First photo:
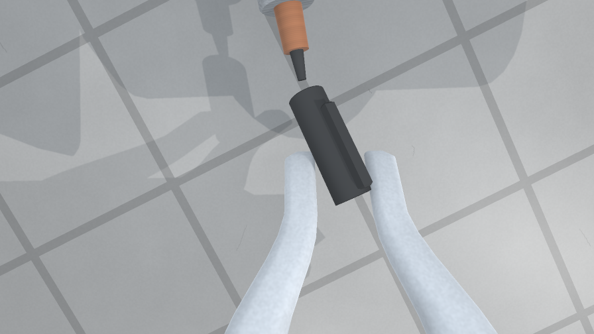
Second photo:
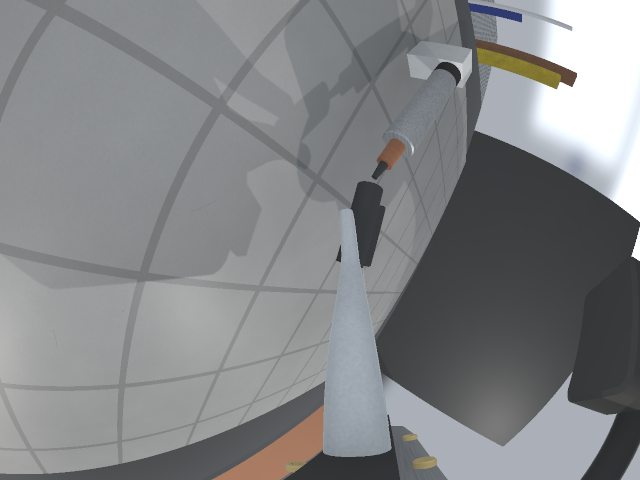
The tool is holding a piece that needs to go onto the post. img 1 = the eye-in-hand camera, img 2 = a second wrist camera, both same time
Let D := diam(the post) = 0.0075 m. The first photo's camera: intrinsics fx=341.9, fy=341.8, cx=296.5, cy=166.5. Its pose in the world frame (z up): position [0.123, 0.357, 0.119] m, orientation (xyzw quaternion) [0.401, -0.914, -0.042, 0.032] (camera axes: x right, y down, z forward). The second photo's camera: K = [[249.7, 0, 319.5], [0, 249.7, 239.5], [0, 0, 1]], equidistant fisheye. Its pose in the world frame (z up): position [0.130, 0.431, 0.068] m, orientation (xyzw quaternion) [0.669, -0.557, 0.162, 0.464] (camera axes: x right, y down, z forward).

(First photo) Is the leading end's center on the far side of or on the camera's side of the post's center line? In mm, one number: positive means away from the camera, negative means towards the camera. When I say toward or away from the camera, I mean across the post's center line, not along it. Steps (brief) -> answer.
The first photo: leading end at (305, 95), post at (302, 80)
The second photo: leading end at (370, 186), post at (374, 177)
Let g be the gap along the axis, d the offset away from the first photo's camera, and s the offset to the right in the first photo
s ≈ 0.2 mm
In the first photo it looks 4.1 mm out along the axis: 0.99 g + 0.14 d = 4.1
In the second photo it looks 0.8 mm across the axis (right is positive): -0.83 d + 0.56 s = 0.8
Solving: g = 4.3 mm, d = -0.8 mm
So: -0.8
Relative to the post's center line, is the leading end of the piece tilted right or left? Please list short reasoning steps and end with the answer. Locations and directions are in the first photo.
Leading end at (305, 95)
20 mm back along its center line: (337, 163)
If it were straight, that would be at (320, 168)
The difference has a component of 17.4 px right
At about 3.8 px/mm, that's 17.4 / 3.8 = 4.6 mm
Its tail end leans asin(4.6 / 20) = 13° that way, so its leading end points left
So: Left
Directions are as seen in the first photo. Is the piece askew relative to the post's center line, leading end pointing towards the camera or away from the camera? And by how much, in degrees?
Away, 15°
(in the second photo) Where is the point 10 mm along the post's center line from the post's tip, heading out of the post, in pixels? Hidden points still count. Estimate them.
(360, 197)
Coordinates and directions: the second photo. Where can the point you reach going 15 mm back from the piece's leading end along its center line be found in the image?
(360, 224)
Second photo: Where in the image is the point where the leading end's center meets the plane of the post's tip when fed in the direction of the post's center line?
(376, 178)
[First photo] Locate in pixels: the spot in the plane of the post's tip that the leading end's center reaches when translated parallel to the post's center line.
(302, 79)
